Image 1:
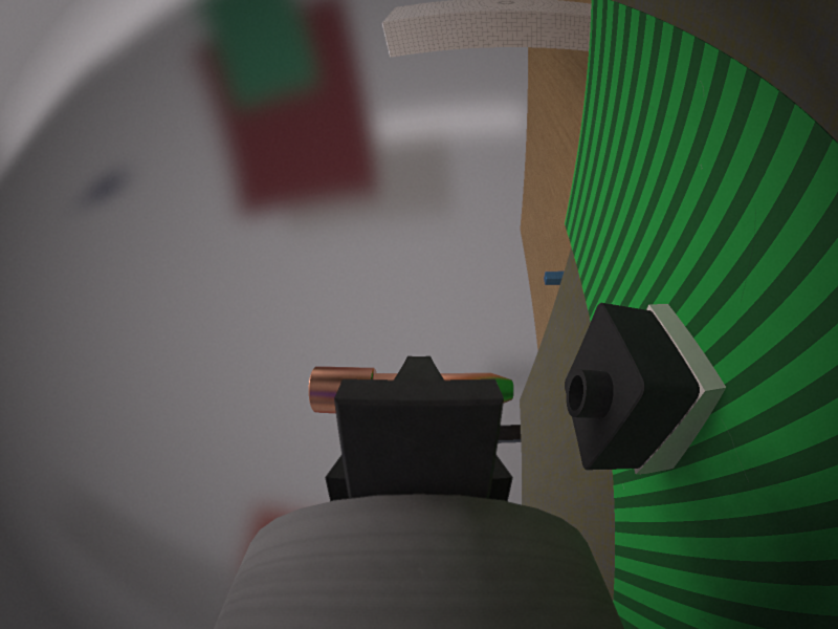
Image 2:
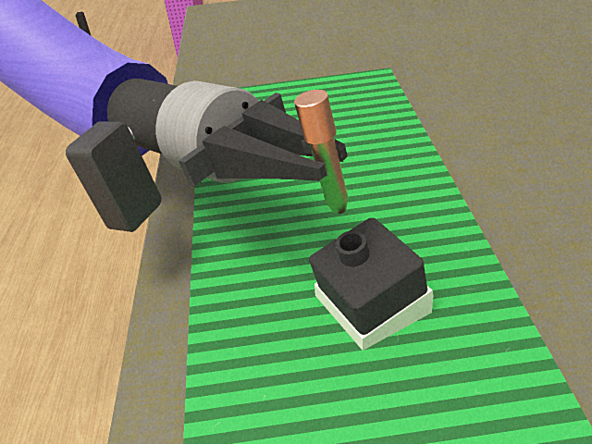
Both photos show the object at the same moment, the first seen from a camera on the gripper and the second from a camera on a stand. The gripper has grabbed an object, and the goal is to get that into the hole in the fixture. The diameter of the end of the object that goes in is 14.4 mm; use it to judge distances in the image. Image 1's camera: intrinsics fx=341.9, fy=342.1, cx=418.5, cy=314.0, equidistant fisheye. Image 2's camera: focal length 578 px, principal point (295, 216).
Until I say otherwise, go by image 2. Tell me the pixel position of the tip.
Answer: (339, 210)
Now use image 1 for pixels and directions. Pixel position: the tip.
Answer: (511, 389)
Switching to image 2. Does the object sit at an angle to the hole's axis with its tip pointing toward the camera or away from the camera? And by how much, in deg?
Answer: toward, 7.7 deg
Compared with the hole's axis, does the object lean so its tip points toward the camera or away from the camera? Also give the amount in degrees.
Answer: toward, 7.7 deg
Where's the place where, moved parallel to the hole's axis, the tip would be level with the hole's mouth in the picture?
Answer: (348, 241)
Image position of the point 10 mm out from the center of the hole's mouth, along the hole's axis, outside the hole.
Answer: (347, 231)
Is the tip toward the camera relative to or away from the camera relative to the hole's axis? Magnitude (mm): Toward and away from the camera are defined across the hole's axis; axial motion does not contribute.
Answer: away, 1.5 mm
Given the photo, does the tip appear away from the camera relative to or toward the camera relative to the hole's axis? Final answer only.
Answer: away
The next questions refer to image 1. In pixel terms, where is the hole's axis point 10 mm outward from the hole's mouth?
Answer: (554, 391)
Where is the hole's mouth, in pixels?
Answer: (575, 393)
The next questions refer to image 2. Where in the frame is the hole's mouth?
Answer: (350, 242)
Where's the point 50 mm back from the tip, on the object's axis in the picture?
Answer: (321, 141)
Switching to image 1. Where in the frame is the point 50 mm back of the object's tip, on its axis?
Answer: (384, 391)
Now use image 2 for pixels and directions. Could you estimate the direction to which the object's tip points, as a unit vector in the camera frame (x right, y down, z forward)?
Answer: [0.25, 0.78, 0.58]
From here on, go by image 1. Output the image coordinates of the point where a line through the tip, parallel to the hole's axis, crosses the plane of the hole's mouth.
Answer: (577, 395)
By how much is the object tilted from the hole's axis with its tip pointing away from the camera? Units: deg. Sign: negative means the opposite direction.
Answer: 1.8
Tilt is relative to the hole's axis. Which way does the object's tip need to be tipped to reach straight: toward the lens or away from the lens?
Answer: Toward the lens, by 1.8°.
